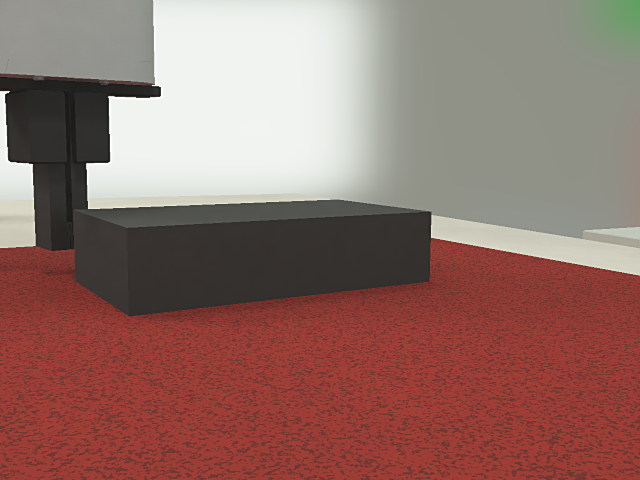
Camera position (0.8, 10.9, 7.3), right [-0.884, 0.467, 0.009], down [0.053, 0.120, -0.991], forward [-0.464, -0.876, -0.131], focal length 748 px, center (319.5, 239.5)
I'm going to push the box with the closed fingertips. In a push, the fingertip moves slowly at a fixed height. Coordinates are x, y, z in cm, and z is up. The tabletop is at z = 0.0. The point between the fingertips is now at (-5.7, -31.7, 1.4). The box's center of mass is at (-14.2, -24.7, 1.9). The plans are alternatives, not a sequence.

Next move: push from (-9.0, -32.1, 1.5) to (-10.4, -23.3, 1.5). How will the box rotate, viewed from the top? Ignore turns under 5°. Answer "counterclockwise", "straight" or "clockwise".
counterclockwise

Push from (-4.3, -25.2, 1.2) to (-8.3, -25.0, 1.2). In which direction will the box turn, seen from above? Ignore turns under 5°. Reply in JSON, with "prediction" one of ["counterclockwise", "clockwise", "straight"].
{"prediction": "straight"}

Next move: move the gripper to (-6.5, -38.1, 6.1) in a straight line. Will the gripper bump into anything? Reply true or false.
false

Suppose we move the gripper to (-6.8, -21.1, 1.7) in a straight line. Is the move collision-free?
No

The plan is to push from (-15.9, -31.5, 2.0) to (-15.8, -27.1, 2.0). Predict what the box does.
It slides, and turns clockwise by about 5° (seen from above).

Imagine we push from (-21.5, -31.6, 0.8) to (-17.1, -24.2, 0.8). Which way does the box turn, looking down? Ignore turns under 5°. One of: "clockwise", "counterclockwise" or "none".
clockwise

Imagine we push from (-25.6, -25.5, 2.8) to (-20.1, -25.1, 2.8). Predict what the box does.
It slides along with almost no turn.

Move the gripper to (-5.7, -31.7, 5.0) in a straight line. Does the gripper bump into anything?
No.
